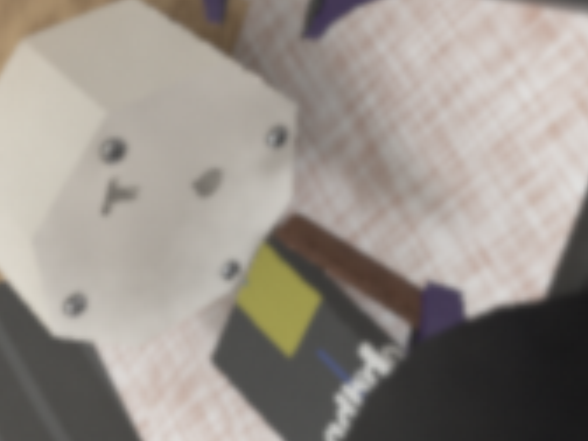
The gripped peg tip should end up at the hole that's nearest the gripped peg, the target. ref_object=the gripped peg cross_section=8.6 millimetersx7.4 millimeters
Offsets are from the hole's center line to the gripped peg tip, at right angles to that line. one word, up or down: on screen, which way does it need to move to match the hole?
down

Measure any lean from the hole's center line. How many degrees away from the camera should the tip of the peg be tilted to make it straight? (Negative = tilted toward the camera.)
-5°

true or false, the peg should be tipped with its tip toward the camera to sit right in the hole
true

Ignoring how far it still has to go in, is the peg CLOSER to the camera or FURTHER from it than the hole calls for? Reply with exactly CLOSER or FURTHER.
FURTHER

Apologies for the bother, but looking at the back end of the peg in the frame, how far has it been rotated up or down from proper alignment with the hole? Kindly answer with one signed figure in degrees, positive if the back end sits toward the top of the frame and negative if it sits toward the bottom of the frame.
+5°

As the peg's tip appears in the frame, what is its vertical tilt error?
Tip tilted down

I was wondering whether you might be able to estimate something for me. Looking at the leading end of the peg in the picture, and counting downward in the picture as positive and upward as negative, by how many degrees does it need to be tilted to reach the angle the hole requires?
-5°
